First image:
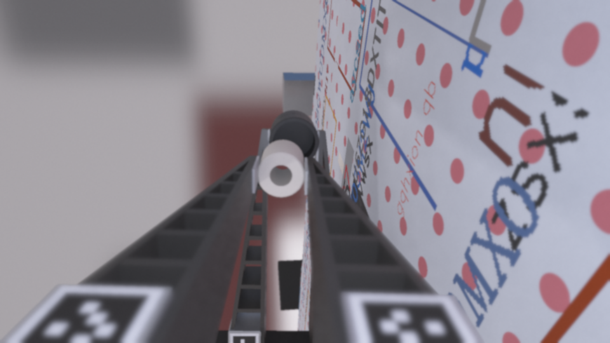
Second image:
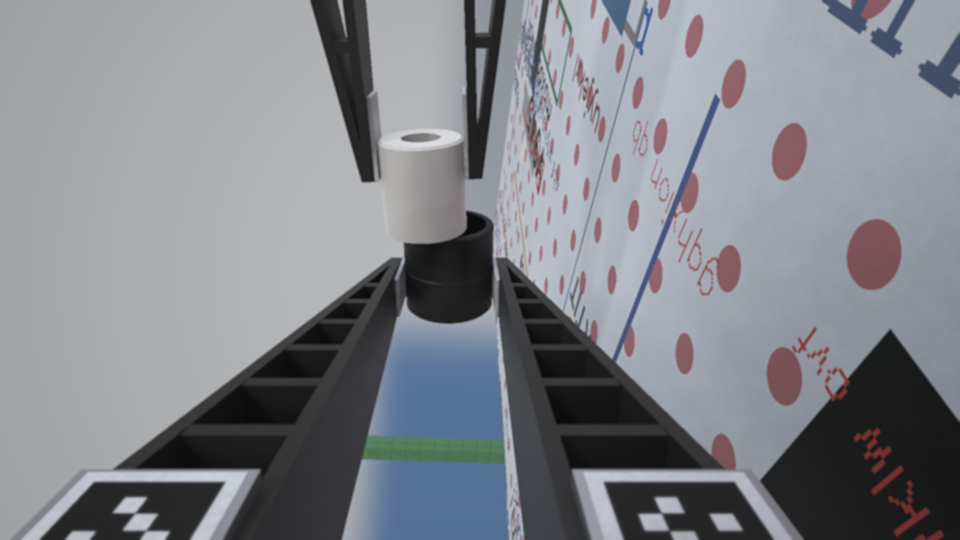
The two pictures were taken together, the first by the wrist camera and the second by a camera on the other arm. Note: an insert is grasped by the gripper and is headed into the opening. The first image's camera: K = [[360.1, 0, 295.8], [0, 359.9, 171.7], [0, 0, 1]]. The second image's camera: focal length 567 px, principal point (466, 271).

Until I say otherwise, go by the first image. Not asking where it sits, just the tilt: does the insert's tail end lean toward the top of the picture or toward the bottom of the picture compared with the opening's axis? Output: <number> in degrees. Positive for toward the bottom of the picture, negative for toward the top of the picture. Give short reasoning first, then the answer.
Leading end at (282, 160)
20 mm back along its center line: (281, 173)
If it were straight, that would be at (282, 173)
The difference has a component of 0.8 px toward the bottom of the picture
At about 2.24 px/mm, that's 0.8 / 2.24 = 0.4 mm
Its tail end leans asin(0.4 / 20) = 1° that way, so its leading end points toward the top of the picture
Answer: 1
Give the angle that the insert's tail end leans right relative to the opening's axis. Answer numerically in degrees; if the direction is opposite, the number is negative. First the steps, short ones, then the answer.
Leading end at (282, 160)
20 mm back along its center line: (281, 173)
If it were straight, that would be at (282, 173)
The difference has a component of 1.4 px left
At about 2.35 px/mm, that's 1.4 / 2.35 = 0.6 mm
Its tail end leans asin(0.6 / 20) = 2° that way, so its leading end points right
Answer: -2
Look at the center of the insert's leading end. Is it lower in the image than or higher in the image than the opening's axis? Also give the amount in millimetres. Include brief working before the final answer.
Leading end at (282, 160), opening at (294, 142)
Gap along the axis ≈ 1.9 mm
Pushed straight in, it lands at (282, 159)
Its miss has a component of 16.5 px toward the bottom of the picture
Scale that way ≈ 2.02 px/mm
Offset = 16.5 / 2.02 = 8.2 mm
Answer: Lower, 8.2 mm
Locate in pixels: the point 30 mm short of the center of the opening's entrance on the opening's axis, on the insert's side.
(295, 159)
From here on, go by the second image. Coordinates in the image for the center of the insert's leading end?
(426, 227)
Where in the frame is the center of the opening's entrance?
(448, 223)
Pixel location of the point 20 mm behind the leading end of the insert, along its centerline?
(421, 148)
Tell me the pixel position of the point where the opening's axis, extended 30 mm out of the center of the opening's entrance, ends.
(446, 106)
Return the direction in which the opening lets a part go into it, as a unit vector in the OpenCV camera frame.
[0.00, 0.91, 0.42]
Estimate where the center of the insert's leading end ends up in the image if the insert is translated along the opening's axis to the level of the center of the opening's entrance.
(426, 234)
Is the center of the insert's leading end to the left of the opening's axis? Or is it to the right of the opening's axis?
Left
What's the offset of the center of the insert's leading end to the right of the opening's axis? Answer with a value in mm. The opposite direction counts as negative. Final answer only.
-5.6
